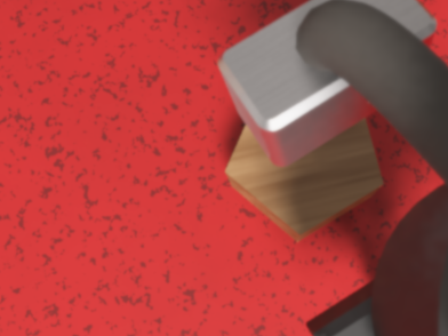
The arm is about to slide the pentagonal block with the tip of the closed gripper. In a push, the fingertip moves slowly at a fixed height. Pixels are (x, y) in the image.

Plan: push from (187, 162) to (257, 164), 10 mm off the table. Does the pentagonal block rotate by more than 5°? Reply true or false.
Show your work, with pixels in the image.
In the image, it goes mostly right.
The center of mass is at (304, 162).
The push's line passes through the center of mass.
Pushing right, through the center of mass, slides it with almost no turn.
Answer: false
